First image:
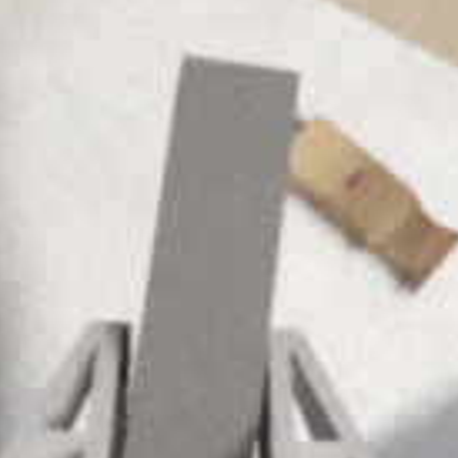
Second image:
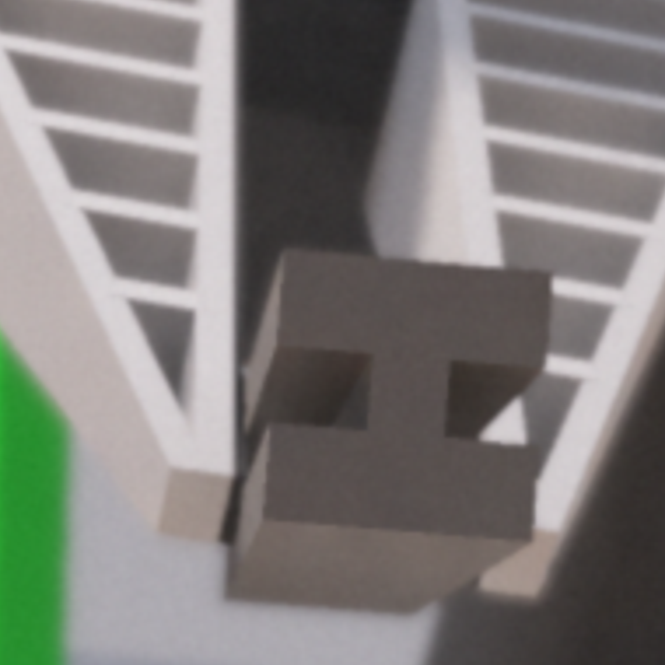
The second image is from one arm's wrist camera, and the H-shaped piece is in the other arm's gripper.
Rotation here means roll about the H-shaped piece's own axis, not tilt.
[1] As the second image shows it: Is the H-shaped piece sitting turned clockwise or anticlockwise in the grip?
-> Anticlockwise
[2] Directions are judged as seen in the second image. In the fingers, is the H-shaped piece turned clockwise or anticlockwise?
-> Anticlockwise
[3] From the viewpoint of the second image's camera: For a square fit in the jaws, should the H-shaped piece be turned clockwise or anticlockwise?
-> Clockwise
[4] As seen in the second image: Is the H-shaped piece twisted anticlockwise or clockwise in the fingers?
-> Anticlockwise
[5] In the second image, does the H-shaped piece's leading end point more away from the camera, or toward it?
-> Toward
